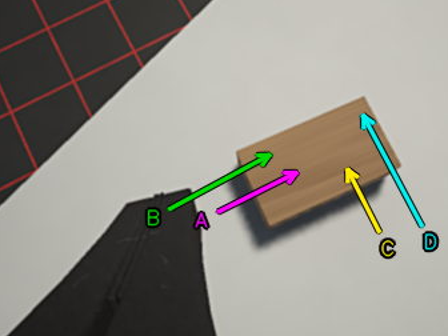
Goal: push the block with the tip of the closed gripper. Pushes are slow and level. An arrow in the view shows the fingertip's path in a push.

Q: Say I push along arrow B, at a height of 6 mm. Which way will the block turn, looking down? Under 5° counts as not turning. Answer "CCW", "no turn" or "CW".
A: CW
